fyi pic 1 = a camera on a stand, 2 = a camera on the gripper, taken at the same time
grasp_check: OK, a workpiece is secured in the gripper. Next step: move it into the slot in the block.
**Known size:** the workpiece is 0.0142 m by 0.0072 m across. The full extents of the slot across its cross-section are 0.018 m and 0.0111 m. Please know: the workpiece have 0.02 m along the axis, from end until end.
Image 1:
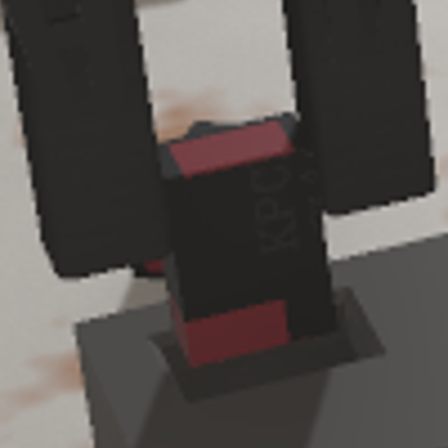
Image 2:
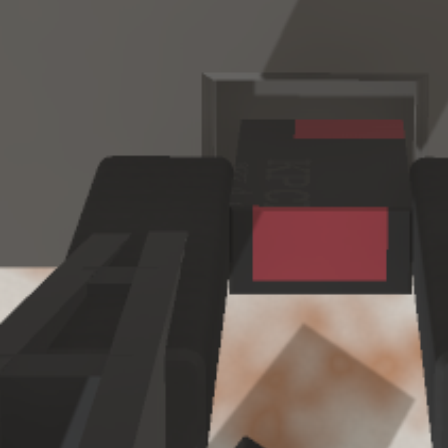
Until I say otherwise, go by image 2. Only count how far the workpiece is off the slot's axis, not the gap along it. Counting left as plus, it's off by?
-0.6 mm
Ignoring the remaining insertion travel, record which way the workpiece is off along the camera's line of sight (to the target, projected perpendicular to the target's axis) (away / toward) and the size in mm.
Away, 0.9 mm
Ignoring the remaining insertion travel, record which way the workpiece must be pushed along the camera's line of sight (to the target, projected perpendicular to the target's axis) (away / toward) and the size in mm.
Toward, 0.9 mm
